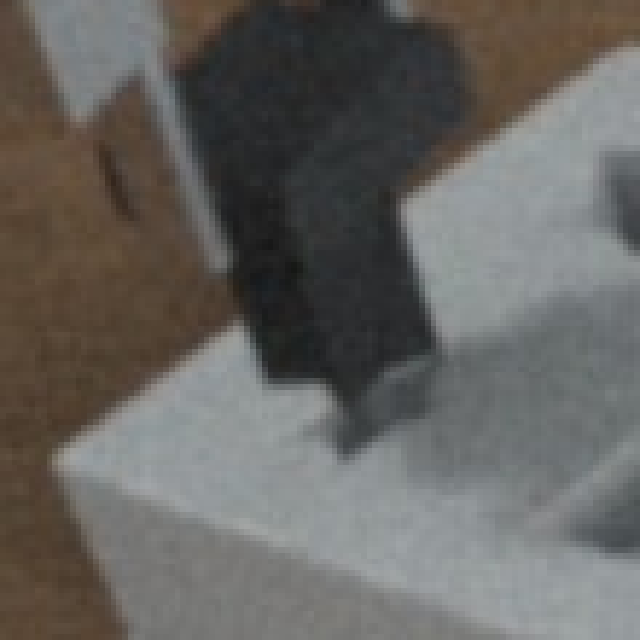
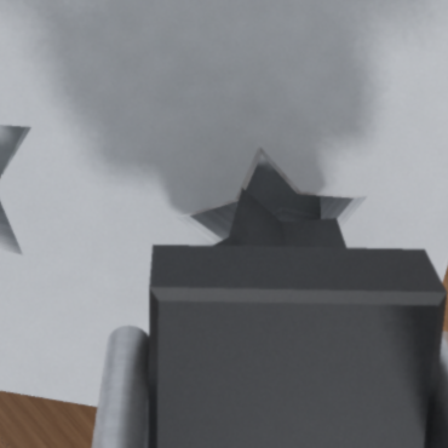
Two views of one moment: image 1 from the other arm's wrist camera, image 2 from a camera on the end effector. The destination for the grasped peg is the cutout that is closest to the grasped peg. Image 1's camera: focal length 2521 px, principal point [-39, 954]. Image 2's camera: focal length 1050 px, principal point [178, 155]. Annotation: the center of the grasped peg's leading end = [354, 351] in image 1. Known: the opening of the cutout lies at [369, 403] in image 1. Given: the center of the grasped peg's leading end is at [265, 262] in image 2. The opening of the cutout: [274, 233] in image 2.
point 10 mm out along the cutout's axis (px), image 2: [273, 272]
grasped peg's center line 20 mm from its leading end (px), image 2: [276, 331]
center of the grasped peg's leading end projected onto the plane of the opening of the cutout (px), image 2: [266, 236]
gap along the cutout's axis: 6.9 mm
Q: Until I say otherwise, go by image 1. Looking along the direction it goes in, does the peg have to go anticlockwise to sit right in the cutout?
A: No
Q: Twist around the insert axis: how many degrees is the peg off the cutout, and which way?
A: 7°, counterclockwise
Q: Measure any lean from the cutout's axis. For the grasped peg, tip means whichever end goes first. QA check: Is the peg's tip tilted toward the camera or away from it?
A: The tip is tilted 10° away from the camera.
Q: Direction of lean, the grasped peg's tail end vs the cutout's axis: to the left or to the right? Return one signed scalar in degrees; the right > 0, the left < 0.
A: 2
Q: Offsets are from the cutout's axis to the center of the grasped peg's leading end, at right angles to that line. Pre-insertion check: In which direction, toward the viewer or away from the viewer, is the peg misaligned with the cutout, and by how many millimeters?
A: Away from the viewer, 1.2 mm
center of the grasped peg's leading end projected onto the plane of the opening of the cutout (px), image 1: [371, 397]
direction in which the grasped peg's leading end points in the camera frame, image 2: [0.01, -0.33, 0.94]
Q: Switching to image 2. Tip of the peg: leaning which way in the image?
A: Left
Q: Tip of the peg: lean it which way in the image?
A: Right
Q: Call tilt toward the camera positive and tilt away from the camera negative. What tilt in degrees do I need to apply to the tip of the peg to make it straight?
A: +9°
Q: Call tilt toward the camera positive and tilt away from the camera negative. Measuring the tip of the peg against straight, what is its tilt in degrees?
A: -9°
